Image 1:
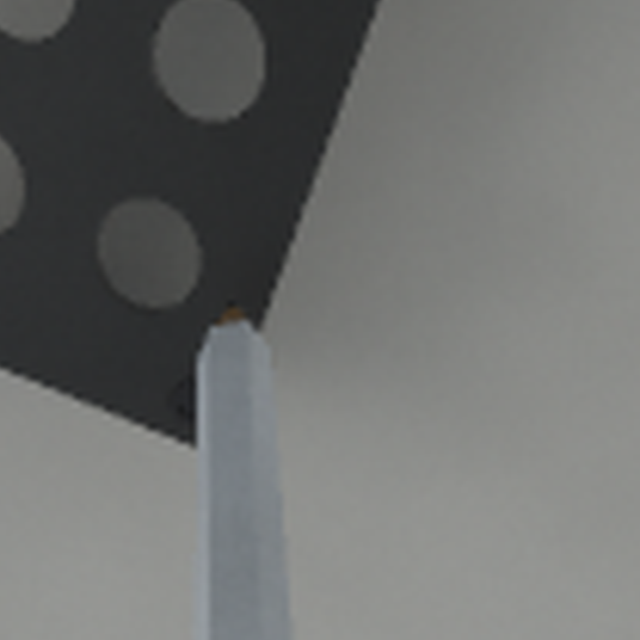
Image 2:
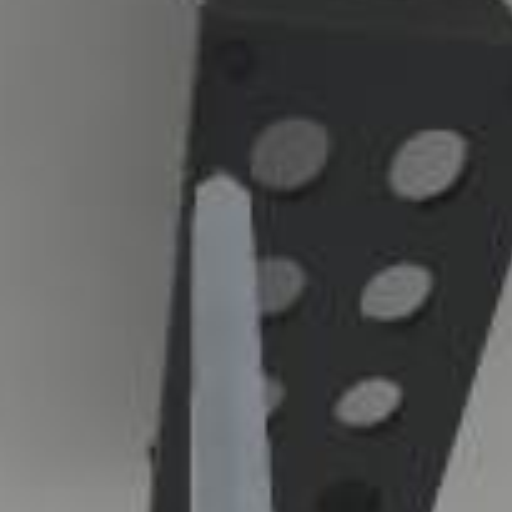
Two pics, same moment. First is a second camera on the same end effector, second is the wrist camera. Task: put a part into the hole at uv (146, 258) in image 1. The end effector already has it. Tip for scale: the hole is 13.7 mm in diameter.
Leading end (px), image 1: (232, 306)
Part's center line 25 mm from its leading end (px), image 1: (235, 387)
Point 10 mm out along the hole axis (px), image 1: (134, 275)
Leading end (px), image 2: (220, 164)
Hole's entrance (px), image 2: (292, 161)
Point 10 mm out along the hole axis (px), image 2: (304, 192)
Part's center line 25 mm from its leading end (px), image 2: (222, 230)
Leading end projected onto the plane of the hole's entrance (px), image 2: (217, 153)
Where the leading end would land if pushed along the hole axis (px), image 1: (235, 300)
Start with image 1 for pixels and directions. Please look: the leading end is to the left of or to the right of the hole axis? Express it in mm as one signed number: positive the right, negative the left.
11
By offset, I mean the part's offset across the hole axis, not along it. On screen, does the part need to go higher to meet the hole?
Yes
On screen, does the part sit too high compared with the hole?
No
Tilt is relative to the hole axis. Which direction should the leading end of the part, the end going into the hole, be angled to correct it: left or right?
right
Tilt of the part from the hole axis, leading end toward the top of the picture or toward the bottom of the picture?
Up
